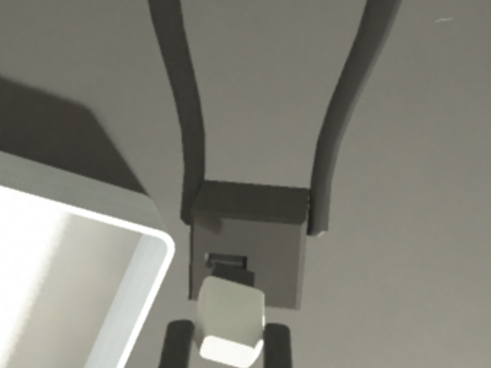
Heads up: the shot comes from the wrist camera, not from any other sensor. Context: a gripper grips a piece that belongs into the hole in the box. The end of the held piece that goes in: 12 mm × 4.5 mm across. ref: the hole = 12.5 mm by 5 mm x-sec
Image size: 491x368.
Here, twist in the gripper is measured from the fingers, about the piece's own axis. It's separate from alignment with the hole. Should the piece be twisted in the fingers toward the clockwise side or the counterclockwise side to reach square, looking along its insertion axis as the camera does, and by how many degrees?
the counterclockwise side, 16 degrees
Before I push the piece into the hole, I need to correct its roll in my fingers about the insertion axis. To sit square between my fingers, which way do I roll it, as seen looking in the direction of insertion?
Counterclockwise
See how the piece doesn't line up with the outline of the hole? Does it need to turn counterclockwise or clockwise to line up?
counterclockwise
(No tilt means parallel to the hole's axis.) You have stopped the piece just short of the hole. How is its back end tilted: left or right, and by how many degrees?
Right, 6°
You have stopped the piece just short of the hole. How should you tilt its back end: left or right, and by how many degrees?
Left, 6°
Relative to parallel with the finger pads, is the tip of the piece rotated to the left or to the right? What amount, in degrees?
0 degrees
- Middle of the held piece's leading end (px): (232, 273)
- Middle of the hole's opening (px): (226, 262)
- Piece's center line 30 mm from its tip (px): (228, 332)
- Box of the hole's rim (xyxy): [205, 252, 247, 271]
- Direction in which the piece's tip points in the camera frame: [-0.02, -0.31, 0.95]
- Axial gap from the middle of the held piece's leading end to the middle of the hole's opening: 6.0 mm
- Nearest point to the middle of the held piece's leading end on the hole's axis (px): (223, 271)
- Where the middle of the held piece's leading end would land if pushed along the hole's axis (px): (235, 263)
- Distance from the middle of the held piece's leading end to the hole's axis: 2.9 mm
